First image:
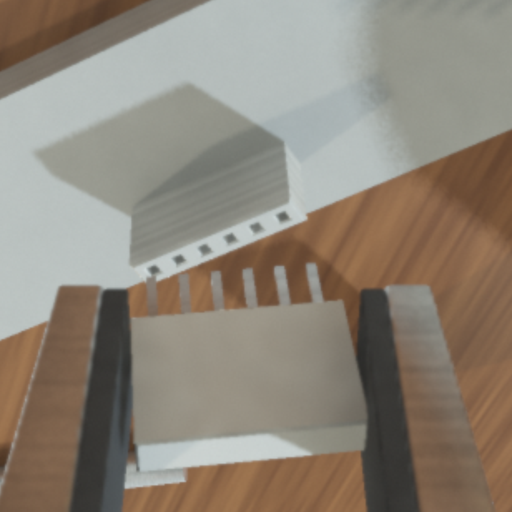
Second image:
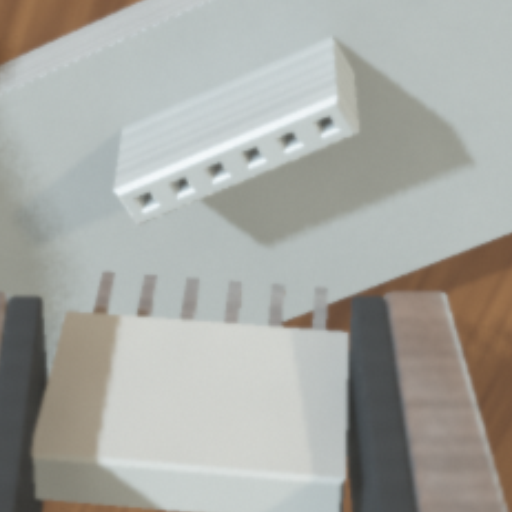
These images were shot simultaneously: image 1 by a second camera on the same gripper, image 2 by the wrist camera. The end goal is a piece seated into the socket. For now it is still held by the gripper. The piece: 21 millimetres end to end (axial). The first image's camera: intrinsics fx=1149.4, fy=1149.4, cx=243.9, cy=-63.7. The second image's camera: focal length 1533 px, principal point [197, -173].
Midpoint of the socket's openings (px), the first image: [216, 244]
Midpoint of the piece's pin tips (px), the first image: [231, 273]
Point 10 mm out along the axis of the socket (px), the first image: [218, 313]
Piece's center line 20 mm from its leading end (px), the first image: [251, 437]
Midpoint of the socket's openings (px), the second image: [234, 164]
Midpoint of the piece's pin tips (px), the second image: [214, 284]
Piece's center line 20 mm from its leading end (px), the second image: [187, 478]
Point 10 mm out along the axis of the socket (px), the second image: [232, 240]
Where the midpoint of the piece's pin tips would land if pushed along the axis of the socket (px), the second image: [217, 214]
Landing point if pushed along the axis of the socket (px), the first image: [229, 212]
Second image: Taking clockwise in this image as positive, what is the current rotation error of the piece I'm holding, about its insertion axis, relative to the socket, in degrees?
+29°
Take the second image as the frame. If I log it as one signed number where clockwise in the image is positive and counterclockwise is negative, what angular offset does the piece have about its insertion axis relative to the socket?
29°
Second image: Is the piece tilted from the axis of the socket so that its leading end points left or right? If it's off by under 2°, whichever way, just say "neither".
Right
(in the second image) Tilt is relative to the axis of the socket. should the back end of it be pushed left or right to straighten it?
right
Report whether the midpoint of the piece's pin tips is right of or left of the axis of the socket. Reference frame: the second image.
Left
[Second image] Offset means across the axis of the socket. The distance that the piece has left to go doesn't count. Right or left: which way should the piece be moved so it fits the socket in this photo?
right
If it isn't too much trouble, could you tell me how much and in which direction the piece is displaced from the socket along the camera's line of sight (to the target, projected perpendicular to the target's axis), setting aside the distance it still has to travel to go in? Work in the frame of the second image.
5 mm away from the camera
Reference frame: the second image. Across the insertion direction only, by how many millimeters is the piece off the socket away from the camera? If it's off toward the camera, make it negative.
+5 mm
